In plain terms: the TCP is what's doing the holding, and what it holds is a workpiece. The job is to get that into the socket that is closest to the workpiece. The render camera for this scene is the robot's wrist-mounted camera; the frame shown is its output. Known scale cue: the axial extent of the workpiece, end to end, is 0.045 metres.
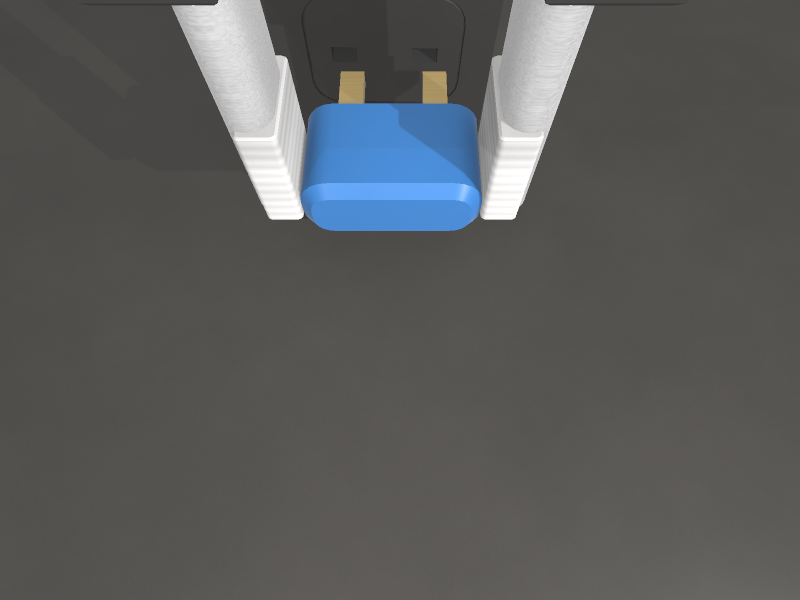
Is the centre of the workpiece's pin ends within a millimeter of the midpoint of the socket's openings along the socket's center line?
no
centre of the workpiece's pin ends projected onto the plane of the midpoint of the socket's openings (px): [393, 59]
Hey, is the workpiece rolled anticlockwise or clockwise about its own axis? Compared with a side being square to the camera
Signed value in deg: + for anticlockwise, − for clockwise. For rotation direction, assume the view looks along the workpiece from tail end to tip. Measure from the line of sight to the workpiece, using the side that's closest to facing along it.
2
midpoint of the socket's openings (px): [384, 55]
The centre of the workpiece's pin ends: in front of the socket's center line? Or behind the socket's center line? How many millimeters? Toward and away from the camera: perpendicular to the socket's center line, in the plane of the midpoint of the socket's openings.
behind, 1.2 mm
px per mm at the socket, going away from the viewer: 3.1
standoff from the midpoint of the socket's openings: 6.4 mm
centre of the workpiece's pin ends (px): [393, 76]
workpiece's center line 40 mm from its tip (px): [391, 197]
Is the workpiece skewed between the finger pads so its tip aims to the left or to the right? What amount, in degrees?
0°
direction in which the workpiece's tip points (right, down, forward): [0.00, -0.92, 0.40]
